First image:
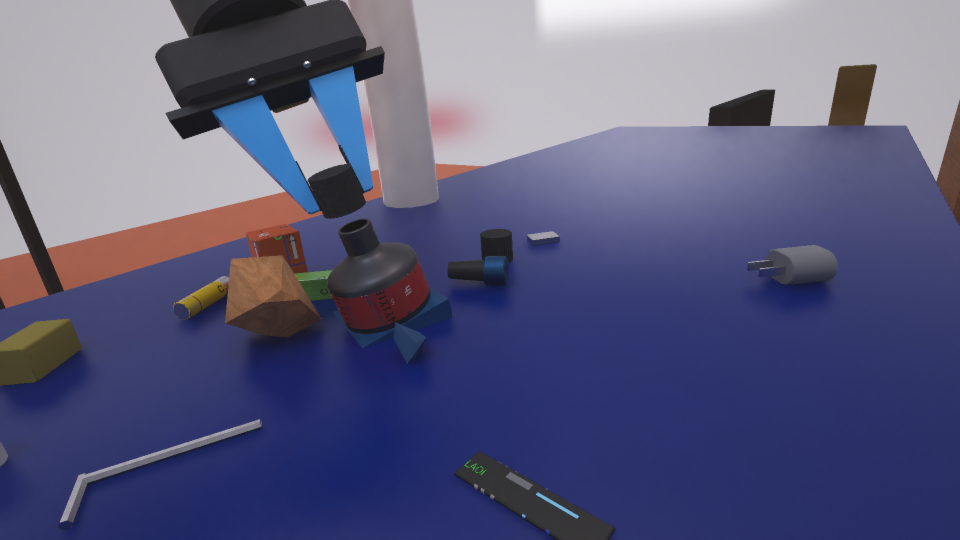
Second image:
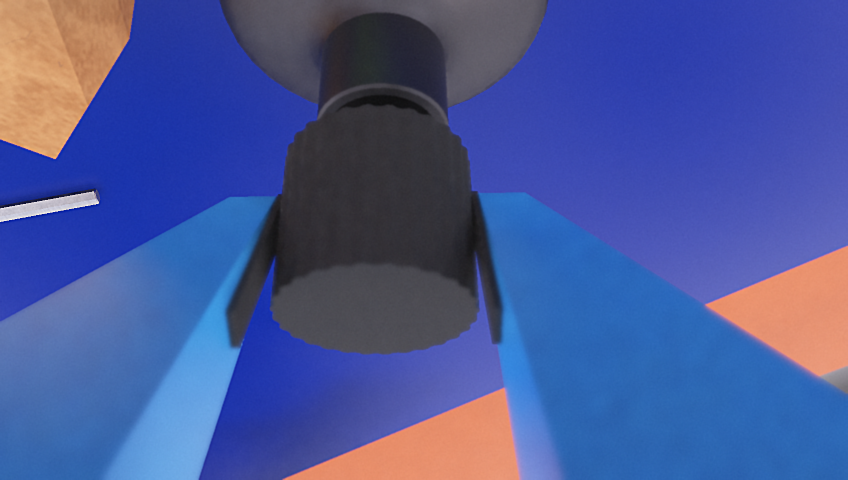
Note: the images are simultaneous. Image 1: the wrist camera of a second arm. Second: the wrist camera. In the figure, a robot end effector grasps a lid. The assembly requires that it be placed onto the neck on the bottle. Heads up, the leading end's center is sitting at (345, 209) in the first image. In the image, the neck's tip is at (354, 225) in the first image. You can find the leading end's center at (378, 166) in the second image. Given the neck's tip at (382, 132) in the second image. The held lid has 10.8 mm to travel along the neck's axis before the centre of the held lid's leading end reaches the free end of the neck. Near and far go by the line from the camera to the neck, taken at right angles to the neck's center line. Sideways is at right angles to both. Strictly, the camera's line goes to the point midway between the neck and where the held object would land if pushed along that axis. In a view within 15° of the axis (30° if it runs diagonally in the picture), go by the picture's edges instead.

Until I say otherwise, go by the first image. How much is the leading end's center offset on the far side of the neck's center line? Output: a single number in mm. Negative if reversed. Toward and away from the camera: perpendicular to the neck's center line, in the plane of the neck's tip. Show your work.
The first image: leading end at (345, 209), neck at (354, 225)
The second image: leading end at (378, 166), neck at (382, 132)
Let g be the gap along the axis, d the offset away from the first image's camera, and s the offset to the right in the first image
s ≈ -0.9 mm
In the first image it looks 11.8 mm out along the axis: 0.95 g + 0.31 d = 11.8
In the second image it looks 5.2 mm out along the axis: 0.77 g - 0.64 d + 0.04 s = 5.2
Solving: g = 10.8 mm, d = 4.9 mm
=> 4.9
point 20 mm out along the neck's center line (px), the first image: (341, 196)
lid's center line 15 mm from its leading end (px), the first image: (335, 186)
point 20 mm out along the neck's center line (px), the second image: (381, 235)
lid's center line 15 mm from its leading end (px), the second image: (376, 252)
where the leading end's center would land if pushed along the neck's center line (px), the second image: (379, 112)
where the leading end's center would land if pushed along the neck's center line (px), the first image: (351, 224)
